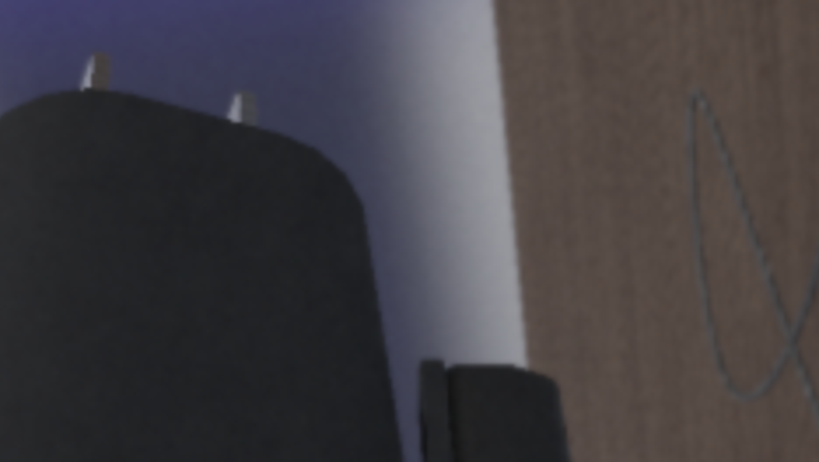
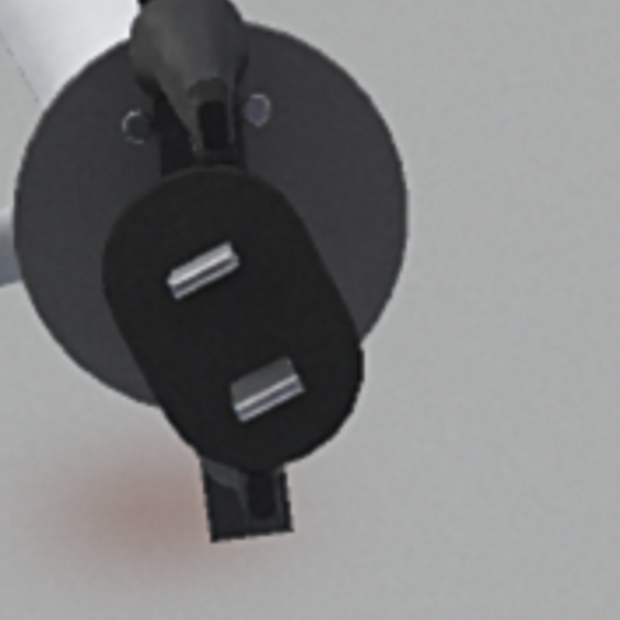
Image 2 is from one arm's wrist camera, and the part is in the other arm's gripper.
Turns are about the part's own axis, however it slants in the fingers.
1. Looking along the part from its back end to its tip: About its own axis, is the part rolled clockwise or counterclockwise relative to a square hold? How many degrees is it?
20.0 degrees clockwise
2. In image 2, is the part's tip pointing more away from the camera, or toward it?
Toward
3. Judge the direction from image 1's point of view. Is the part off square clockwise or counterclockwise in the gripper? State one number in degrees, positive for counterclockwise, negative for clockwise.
-20.0
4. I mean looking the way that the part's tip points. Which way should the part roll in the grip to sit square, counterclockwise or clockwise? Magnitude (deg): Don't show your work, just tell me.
20.0 degrees counterclockwise
